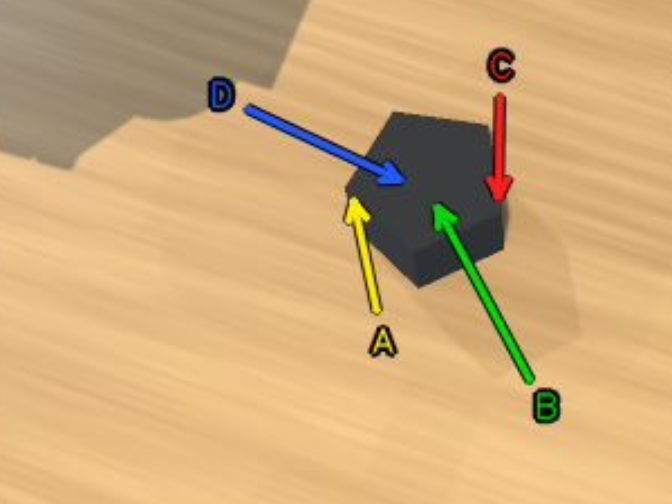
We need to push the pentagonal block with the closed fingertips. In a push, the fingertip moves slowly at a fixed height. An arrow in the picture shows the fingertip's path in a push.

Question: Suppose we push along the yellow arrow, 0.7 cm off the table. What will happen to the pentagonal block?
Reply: It slides, and turns clockwise by about 35° (seen from above).
